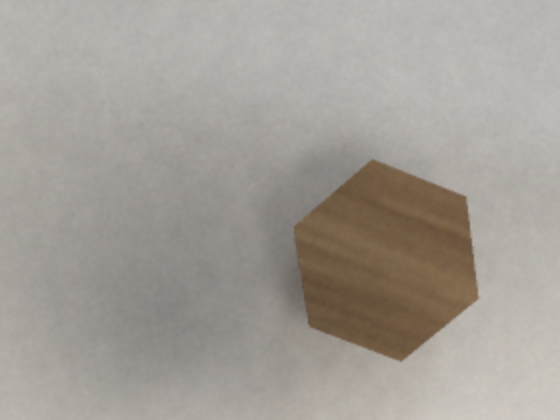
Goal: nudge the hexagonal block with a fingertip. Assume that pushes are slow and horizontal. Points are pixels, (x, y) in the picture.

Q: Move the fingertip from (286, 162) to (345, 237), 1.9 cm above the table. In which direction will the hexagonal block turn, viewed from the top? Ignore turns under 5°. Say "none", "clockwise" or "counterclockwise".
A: none
